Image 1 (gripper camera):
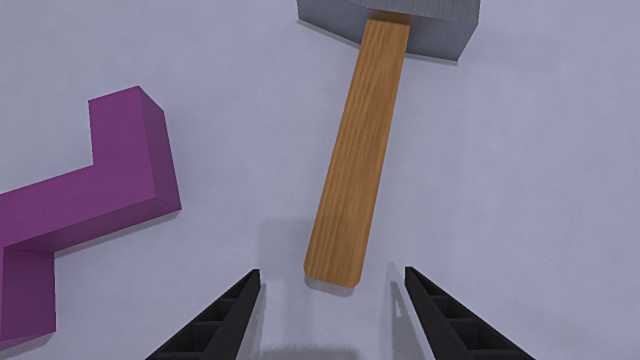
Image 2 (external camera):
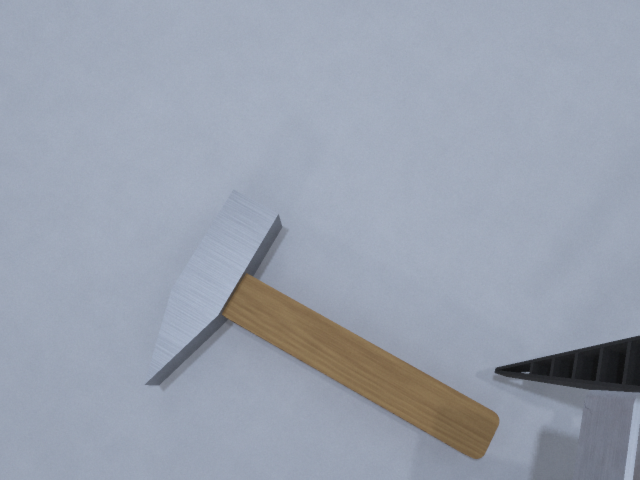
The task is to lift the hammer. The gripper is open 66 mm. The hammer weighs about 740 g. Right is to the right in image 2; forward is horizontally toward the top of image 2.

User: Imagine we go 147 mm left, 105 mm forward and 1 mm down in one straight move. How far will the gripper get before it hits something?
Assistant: About 148 mm
